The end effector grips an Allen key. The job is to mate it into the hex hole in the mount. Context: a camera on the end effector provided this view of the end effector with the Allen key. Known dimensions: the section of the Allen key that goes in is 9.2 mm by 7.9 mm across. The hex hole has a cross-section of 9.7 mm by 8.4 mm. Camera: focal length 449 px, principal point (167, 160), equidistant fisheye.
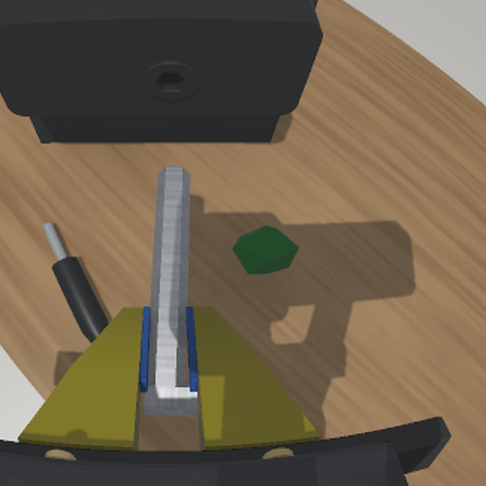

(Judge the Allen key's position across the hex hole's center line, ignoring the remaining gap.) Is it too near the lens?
No

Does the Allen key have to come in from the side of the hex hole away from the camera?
Yes

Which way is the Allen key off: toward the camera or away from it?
Away from the camera, 5 mm.

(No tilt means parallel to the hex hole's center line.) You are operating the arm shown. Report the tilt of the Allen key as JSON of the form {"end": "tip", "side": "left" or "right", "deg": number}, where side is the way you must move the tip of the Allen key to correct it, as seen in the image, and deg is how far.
{"end": "tip", "side": "left", "deg": 2.4}

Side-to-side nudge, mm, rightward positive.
-1 mm

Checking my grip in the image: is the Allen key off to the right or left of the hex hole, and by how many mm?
Right, 1 mm

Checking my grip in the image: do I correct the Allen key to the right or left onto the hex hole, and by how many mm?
Left, 1 mm
